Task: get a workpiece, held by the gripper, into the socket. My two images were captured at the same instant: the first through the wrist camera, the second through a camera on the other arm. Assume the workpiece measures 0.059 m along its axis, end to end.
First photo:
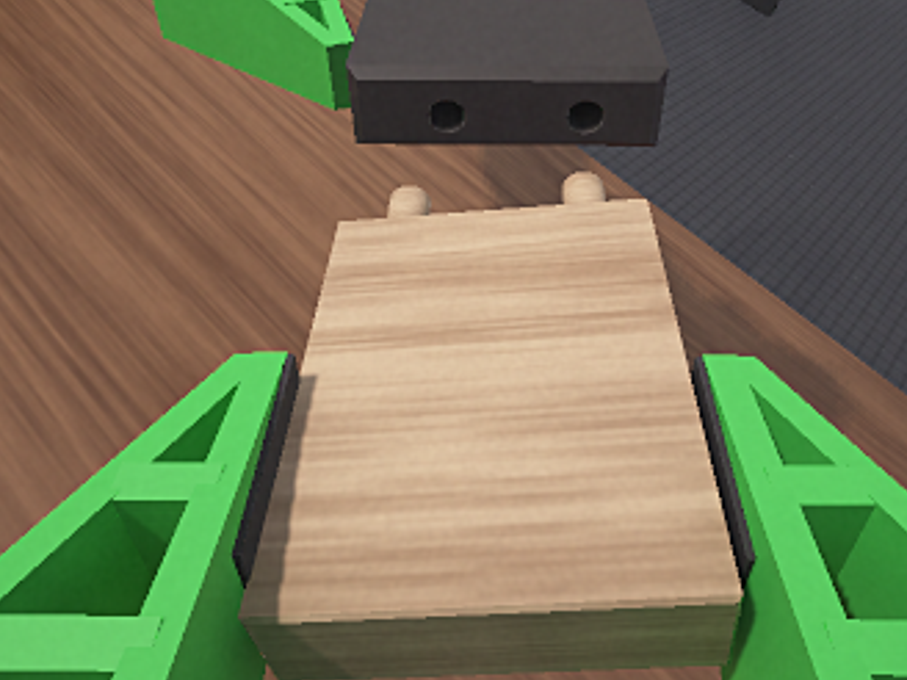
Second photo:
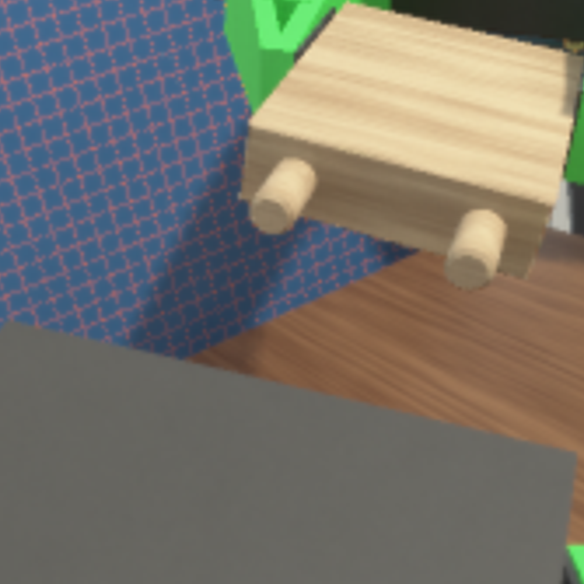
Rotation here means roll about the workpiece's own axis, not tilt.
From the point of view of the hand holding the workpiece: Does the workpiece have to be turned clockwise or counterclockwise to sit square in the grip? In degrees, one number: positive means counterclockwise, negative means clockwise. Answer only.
-6.0

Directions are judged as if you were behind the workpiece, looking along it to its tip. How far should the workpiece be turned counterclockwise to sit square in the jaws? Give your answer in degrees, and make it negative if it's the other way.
-6.0

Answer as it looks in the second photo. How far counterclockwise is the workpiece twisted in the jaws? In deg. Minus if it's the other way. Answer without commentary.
-6.0

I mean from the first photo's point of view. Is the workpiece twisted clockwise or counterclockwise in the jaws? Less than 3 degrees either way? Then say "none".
counterclockwise
